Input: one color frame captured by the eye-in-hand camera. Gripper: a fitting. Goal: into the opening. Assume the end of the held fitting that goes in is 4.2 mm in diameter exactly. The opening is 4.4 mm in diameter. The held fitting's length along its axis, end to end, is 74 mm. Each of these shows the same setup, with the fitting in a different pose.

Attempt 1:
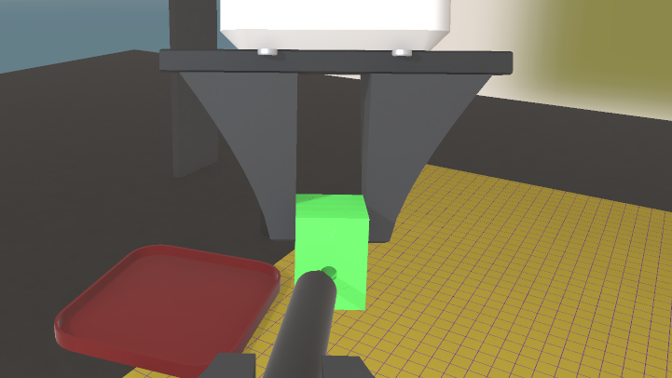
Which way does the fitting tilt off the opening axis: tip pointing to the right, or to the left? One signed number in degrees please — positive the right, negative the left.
7
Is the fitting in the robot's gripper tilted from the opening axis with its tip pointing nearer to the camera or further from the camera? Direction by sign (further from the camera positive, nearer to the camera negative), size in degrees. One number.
10
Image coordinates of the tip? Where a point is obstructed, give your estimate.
[319, 277]
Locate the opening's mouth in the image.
[328, 274]
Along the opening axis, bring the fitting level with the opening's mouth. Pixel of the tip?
[318, 274]
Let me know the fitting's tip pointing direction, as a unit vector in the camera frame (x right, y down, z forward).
[0.17, -0.10, 0.98]
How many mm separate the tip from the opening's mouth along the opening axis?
1.9 mm

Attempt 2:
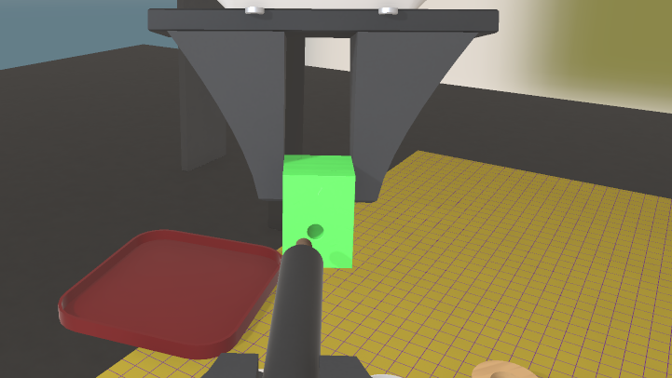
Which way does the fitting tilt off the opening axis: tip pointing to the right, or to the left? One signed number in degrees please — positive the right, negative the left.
3
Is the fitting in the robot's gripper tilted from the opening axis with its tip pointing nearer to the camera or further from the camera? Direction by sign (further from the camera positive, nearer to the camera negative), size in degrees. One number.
-1
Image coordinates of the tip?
[303, 245]
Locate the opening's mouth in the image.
[315, 232]
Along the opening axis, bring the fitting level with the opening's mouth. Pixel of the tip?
[303, 235]
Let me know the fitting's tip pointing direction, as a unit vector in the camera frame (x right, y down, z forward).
[0.10, -0.29, 0.95]
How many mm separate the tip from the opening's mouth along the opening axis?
5.3 mm

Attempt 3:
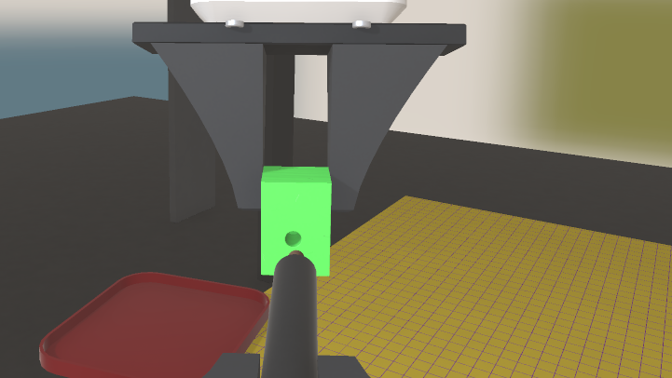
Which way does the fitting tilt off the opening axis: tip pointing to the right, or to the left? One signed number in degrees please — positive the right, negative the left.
2
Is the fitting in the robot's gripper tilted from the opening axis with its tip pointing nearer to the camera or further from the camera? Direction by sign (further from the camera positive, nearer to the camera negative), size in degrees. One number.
-2
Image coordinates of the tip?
[296, 257]
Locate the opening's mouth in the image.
[293, 239]
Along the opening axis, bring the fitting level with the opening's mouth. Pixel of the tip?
[296, 246]
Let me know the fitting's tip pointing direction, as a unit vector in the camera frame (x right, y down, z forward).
[0.07, -0.22, 0.97]
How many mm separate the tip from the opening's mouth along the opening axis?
7.5 mm

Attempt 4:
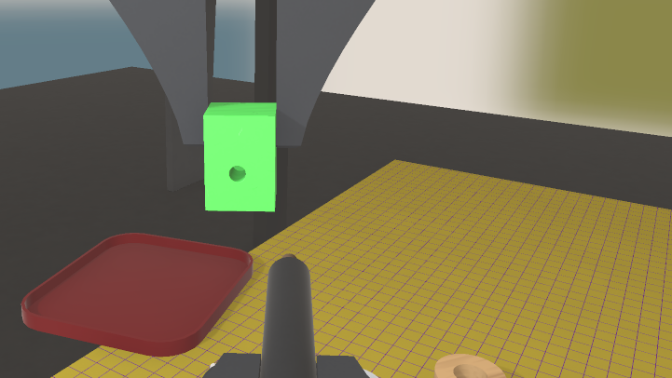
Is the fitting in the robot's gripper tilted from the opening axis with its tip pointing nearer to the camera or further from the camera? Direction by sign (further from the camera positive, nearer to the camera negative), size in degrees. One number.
2
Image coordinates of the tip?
[289, 260]
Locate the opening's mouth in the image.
[237, 174]
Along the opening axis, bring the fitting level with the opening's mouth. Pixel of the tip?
[289, 247]
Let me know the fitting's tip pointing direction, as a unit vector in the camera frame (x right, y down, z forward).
[0.04, -0.20, 0.98]
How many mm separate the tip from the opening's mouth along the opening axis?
7.9 mm

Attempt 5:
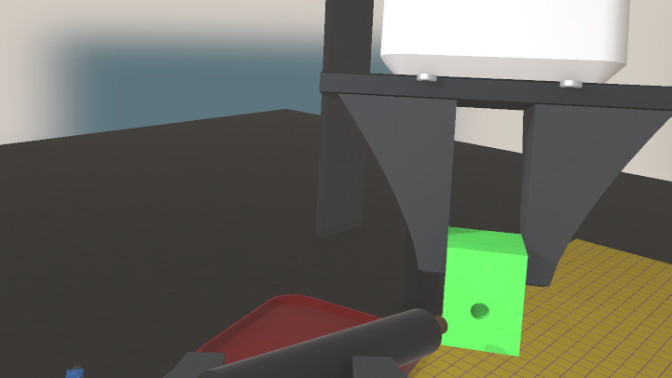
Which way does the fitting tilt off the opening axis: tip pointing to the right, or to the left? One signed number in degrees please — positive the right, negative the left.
26
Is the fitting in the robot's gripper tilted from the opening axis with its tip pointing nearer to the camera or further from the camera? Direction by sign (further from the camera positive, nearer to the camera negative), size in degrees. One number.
14
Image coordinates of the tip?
[440, 324]
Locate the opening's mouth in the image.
[480, 311]
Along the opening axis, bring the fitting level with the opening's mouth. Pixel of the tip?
[440, 308]
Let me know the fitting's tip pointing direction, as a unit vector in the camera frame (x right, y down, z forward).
[0.67, 0.08, 0.74]
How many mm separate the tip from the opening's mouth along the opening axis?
8.7 mm

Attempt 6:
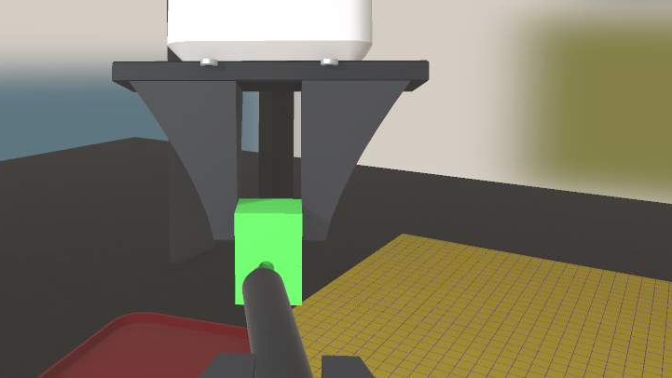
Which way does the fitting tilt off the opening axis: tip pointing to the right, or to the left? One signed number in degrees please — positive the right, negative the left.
-8
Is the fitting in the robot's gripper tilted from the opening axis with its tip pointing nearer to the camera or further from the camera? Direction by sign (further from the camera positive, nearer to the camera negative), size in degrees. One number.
1
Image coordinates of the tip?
[259, 274]
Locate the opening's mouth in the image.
[266, 269]
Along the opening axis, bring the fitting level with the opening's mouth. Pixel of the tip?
[262, 258]
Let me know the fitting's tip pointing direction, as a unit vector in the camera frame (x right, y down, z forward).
[-0.09, -0.12, 0.99]
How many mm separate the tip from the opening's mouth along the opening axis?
11.6 mm

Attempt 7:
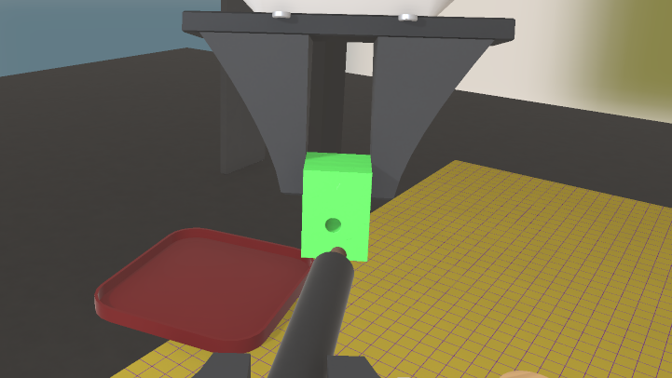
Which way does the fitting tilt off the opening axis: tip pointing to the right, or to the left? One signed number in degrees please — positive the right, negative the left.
8
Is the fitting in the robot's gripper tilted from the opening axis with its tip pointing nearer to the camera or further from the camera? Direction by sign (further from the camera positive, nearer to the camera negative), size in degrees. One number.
0
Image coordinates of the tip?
[338, 253]
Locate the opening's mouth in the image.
[333, 225]
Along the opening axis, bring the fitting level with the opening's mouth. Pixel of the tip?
[339, 228]
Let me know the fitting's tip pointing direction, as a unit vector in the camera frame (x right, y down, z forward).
[0.25, -0.24, 0.94]
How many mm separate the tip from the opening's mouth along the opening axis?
15.4 mm

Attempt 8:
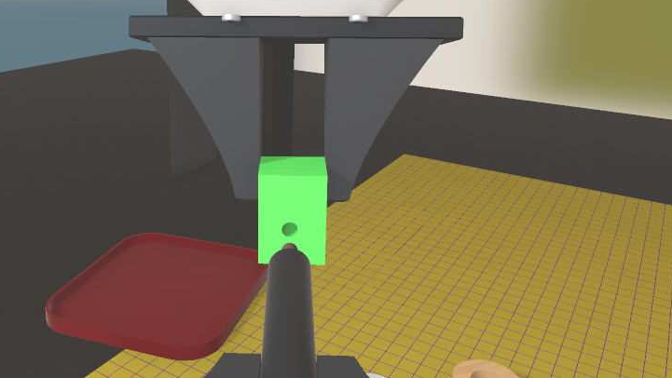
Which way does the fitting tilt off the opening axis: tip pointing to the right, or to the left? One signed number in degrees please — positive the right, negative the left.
0
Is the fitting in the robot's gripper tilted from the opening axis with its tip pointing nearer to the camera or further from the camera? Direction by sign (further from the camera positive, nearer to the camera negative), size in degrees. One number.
0
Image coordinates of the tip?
[289, 249]
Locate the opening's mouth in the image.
[289, 230]
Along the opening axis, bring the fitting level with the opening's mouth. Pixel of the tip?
[289, 230]
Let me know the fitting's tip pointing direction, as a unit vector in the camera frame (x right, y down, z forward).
[0.04, -0.26, 0.97]
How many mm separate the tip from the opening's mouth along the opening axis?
11.7 mm
